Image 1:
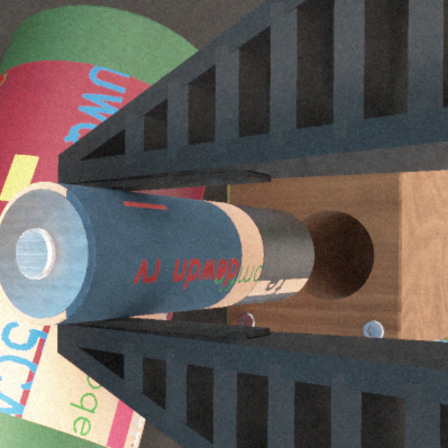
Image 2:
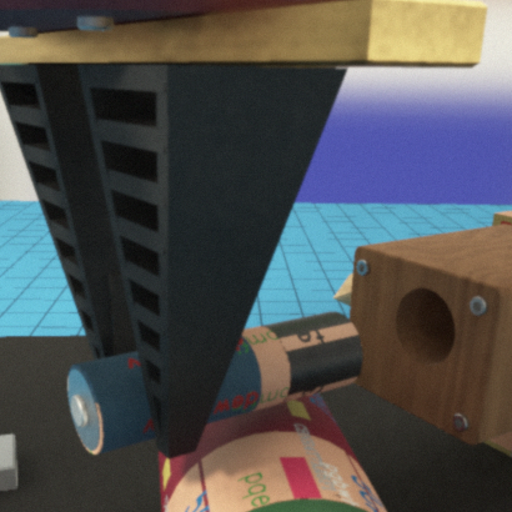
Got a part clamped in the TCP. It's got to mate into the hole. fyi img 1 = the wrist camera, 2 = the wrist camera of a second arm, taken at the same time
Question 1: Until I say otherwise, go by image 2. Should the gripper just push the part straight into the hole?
Yes. It's lined up and straight, so guide it straight in.
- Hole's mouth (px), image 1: [328, 255]
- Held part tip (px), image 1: [271, 255]
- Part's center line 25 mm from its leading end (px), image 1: [204, 254]
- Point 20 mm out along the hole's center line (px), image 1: [291, 255]
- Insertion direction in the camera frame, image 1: [0.62, 0.00, 0.78]
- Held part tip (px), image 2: [338, 348]
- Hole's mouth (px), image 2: [424, 327]
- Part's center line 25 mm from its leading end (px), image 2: [252, 369]
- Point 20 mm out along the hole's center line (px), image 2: [366, 341]
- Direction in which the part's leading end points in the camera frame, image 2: [0.84, -0.21, 0.49]
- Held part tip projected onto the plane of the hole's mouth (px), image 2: [424, 327]
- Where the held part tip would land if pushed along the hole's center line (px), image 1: [328, 255]
